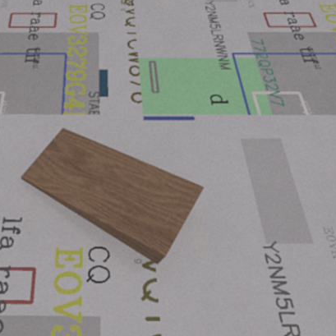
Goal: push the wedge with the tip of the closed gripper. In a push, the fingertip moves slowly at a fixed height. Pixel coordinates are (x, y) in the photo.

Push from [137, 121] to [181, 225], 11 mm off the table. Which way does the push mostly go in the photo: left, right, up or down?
down

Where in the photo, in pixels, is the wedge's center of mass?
[123, 195]

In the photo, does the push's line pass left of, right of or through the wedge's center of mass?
Right of it

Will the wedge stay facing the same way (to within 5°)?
No
